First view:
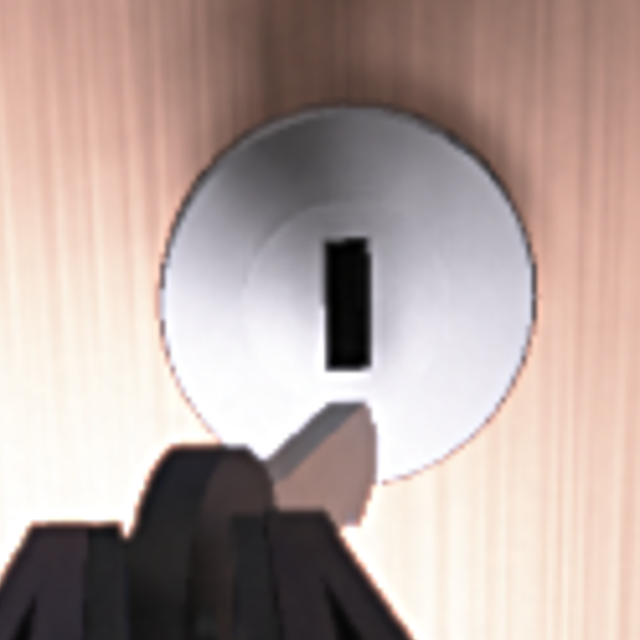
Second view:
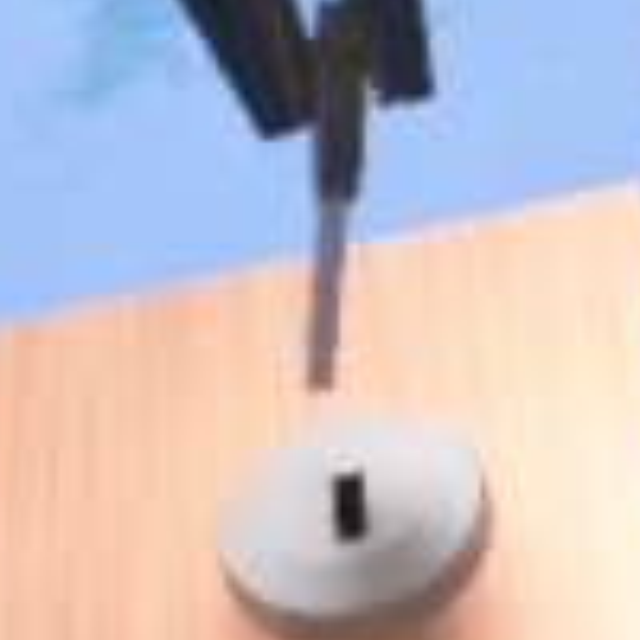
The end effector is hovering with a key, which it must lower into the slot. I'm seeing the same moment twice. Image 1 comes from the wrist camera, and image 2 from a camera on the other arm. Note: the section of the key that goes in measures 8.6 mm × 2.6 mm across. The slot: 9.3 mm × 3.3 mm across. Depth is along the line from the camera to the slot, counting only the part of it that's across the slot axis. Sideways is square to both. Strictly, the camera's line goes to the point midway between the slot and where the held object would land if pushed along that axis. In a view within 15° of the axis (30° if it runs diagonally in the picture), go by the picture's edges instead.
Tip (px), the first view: [361, 451]
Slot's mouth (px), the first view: [347, 305]
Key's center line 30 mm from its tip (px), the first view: [228, 585]
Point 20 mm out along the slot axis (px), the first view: [357, 368]
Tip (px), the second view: [316, 383]
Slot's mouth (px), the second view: [349, 507]
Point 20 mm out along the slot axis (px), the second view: [300, 361]
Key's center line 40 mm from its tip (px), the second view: [341, 48]
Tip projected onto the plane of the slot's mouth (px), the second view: [339, 450]
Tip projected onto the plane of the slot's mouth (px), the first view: [356, 417]
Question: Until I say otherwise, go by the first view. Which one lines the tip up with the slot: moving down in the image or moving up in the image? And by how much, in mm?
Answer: Up, 8.0 mm
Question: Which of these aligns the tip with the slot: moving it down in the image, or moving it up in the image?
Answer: Up
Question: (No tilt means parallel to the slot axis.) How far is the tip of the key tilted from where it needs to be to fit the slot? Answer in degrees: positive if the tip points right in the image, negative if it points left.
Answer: +17°
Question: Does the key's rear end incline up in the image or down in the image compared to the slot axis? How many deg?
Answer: Down, 1°
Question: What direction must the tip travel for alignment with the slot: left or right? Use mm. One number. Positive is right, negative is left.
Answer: -0.8
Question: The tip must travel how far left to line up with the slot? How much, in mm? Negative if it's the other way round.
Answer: 0.8
